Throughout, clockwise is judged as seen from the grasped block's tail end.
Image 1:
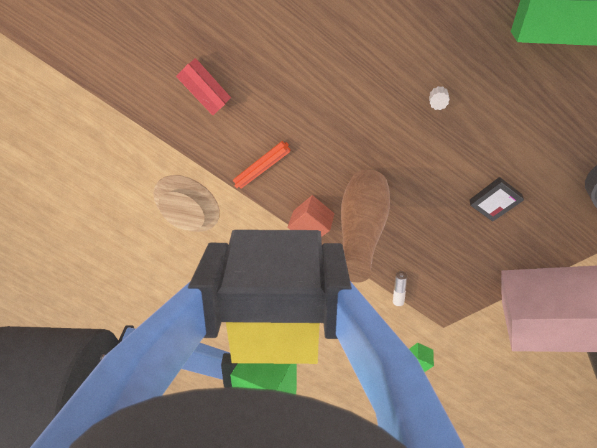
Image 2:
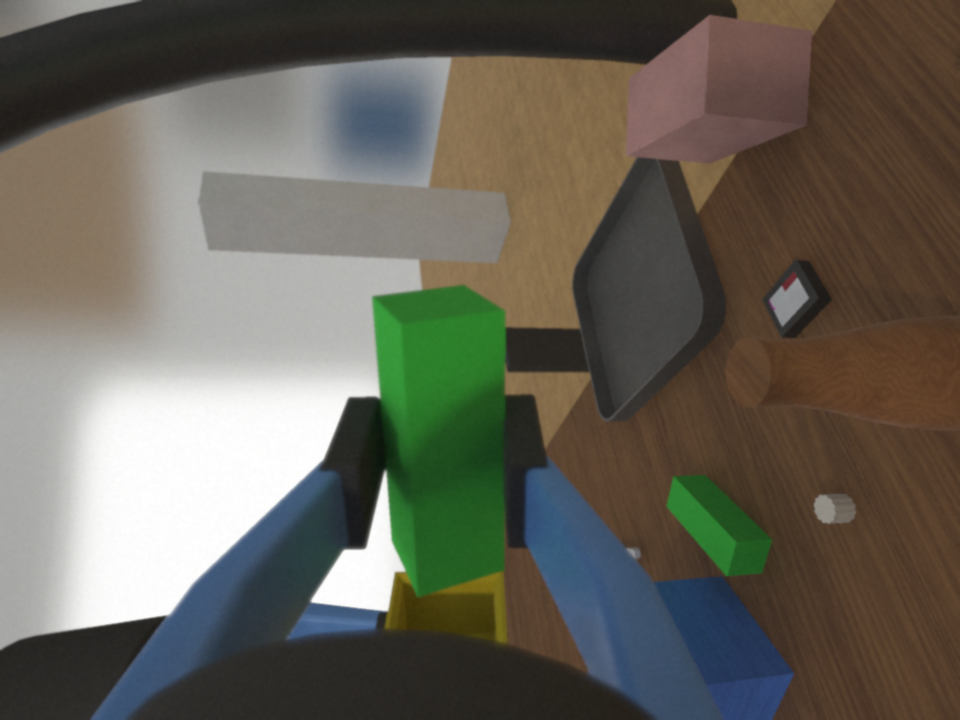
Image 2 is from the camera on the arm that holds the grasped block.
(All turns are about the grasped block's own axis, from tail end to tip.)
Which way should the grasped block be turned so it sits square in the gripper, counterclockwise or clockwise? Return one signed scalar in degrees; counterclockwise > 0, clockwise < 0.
-23

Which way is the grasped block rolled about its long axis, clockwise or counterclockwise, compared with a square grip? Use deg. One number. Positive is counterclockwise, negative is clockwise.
23
